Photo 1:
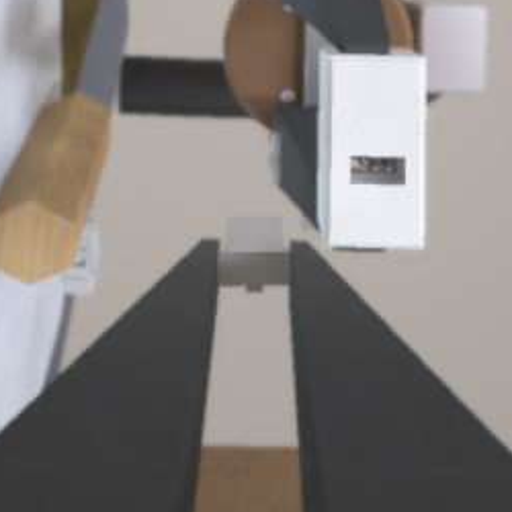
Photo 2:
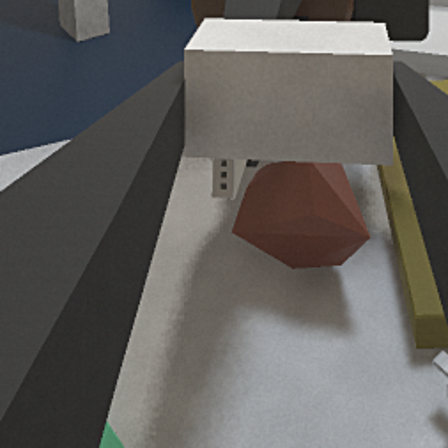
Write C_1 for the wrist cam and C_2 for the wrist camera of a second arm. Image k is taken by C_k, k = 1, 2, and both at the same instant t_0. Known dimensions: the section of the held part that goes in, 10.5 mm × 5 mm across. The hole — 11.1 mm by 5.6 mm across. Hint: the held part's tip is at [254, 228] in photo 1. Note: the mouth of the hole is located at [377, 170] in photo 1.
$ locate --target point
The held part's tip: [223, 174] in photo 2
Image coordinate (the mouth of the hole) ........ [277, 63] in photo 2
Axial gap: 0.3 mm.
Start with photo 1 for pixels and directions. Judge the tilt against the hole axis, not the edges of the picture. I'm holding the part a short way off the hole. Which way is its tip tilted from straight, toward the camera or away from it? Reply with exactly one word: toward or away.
away
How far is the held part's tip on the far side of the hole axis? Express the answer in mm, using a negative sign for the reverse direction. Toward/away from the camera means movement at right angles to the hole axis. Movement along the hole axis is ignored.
5
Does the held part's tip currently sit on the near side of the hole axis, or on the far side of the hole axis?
far side
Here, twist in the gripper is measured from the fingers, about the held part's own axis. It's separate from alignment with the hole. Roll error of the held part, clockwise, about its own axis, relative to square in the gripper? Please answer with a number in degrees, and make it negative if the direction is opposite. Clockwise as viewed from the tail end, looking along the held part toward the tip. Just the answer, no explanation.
-1
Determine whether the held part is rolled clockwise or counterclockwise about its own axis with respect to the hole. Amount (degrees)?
counterclockwise, 1 deg
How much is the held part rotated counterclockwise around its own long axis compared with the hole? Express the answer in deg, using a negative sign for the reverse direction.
1
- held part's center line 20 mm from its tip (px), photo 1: [254, 265]
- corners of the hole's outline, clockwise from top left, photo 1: [350, 155], [405, 156], [405, 185], [349, 184]
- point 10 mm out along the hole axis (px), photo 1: [386, 185]
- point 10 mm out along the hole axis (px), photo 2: [281, 46]
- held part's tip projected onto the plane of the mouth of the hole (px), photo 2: [223, 175]
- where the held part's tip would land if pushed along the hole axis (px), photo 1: [254, 227]
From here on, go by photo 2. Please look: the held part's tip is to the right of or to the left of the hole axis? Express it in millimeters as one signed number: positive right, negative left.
-5
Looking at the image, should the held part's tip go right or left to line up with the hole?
right
